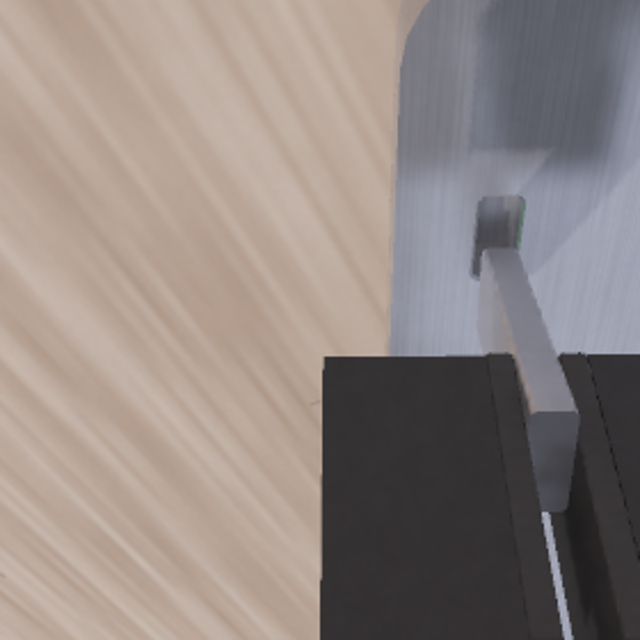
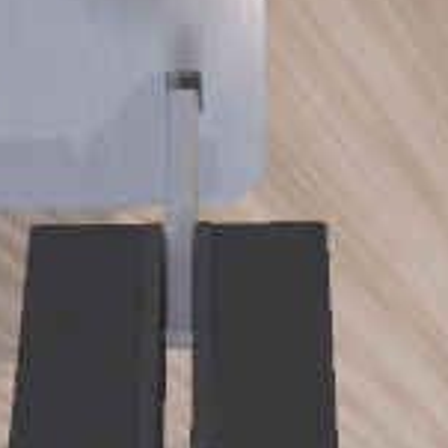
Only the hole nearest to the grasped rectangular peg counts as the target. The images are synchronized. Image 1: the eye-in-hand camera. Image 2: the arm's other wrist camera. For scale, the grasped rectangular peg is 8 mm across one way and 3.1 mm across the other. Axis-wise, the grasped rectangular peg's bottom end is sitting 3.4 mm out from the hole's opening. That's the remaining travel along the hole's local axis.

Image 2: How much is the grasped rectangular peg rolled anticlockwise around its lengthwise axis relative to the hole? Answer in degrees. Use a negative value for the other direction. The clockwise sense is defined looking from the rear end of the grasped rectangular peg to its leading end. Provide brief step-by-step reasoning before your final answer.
Across its leading end, its midline runs from (169,103) to (197,103)
Matched to the hole, that would run from (169,103) to (197,103)
So it's rolled about 0°
=> 0

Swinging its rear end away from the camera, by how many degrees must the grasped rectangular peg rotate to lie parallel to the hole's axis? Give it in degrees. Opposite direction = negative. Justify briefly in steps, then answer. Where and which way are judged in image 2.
Leading end at (183,103)
20 mm back along its center line: (181,283)
If it were straight, that would be at (179,267)
The difference has a component of 20.7 px further from the camera
At about 4.7 px/mm, that's 20.7 / 4.7 = 4.4 mm
Its rear end leans asin(4.4 / 20) = 13° that way, so its leading end points nearer to the camera
=> -13

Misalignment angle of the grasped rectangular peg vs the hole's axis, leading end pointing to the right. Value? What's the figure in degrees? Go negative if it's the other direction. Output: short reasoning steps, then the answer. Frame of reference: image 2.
Leading end at (183,103)
20 mm back along its center line: (181,283)
If it were straight, that would be at (179,267)
The difference has a component of 2.6 px to the right
At about 9.82 px/mm, that's 2.6 / 9.82 = 0.3 mm
Its rear end leans asin(0.3 / 20) = 1° that way, so its leading end points to the left
=> -1

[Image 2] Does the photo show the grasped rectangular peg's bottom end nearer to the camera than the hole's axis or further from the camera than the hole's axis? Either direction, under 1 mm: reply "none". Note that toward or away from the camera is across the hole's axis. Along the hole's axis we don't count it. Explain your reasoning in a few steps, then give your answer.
Image 2: leading end at (183,103), hole at (184,94)
Image 1: leading end at (497,291), hole at (497,239)
Let g be the gap along the axis, d the offset away from image 2's camera, and s the offset to the right in image 2
s ≈ -0.1 mm
In image 2 it looks 1.0 mm out along the axis: 0.81 g + 0.59 d = 1.0
In image 1 it looks 4.4 mm out along the axis: 0.59 g - 0.77 d - 0.25 s = 4.4
Solving: g = 3.4 mm, d = -3.0 mm
=> Nearer
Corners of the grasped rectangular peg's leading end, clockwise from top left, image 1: (482,248), (519,248), (511,332), (476,332)
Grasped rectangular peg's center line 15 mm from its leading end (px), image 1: (524,379)
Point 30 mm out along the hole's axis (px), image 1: (547,505)
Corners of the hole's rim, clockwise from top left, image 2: (166,71), (199,71), (202,115), (171,116)
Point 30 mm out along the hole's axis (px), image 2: (179,340)
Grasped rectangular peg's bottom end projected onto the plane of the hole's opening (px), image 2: (184,78)
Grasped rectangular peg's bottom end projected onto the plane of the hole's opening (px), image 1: (493,267)
